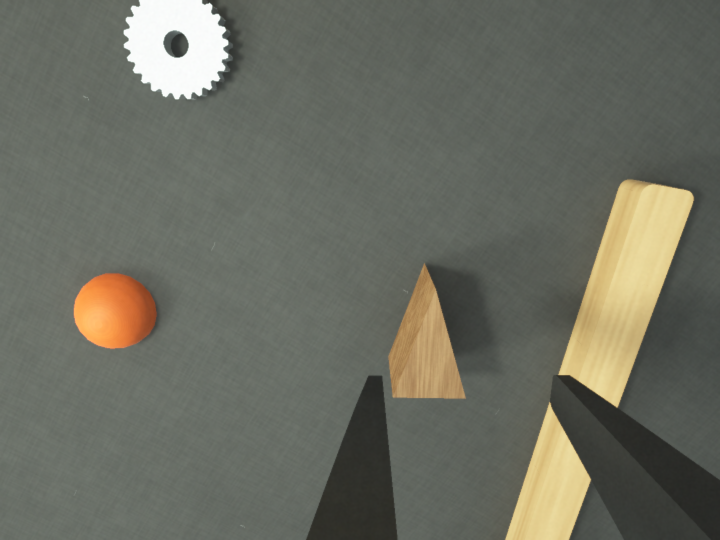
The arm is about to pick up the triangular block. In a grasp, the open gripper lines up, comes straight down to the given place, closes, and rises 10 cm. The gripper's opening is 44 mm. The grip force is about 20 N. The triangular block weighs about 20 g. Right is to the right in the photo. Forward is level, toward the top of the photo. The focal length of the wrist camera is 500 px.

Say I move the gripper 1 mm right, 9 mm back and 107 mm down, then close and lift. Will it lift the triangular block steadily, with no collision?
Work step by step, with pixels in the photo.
Open fingertips: (375, 287) and (469, 287)
Their height above the table: 15 mm
Way in: clear.
The fingers overlap it by 25 mm from their tips.
Width at the pads: 8 mm
Once gripped, the pads press on it about 20° from head-on.
Weight: about 20 g
Center of mass: (425, 343), 26 mm horizontally from the middle of where it's gripped
The pads can hold that.
Answer: Yes

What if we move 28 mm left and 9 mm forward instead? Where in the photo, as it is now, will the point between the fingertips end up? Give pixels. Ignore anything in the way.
(356, 357)

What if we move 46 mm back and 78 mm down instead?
(424, 391)
